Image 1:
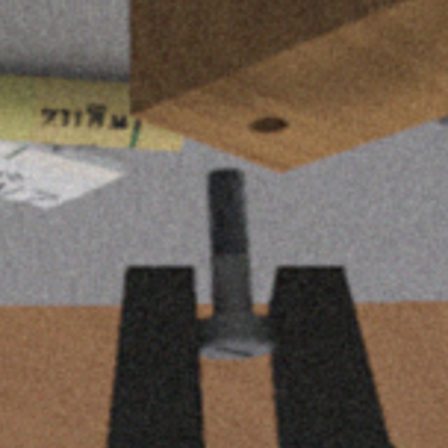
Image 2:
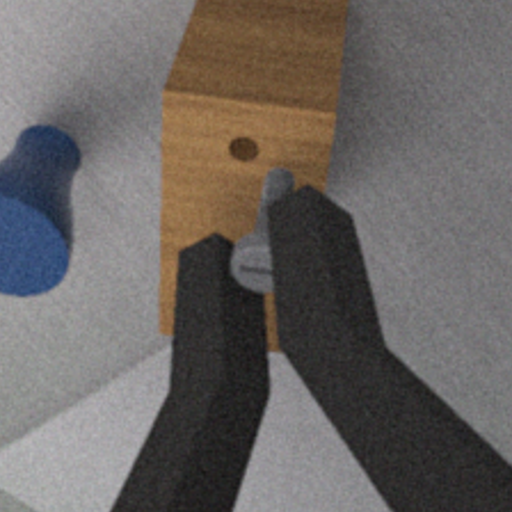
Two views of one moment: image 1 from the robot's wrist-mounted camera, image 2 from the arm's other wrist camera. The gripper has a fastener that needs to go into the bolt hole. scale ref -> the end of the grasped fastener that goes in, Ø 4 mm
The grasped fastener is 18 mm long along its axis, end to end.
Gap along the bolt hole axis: 6.5 mm
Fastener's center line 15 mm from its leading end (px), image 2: (264, 256)
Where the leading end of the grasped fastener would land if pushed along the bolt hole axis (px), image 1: (222, 112)
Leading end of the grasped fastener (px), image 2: (280, 178)
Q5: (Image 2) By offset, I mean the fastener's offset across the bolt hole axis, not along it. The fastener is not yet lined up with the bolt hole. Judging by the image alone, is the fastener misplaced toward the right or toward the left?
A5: Toward the right
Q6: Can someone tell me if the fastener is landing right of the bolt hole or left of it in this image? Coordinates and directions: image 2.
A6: It's landing right of it.
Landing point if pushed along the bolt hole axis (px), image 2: (285, 149)
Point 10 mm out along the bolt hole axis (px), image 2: (233, 195)
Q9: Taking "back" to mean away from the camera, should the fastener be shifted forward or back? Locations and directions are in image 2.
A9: back
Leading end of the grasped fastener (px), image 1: (225, 174)
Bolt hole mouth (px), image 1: (268, 125)
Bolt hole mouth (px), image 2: (244, 149)
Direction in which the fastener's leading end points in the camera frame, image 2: [0.23, -0.60, 0.77]
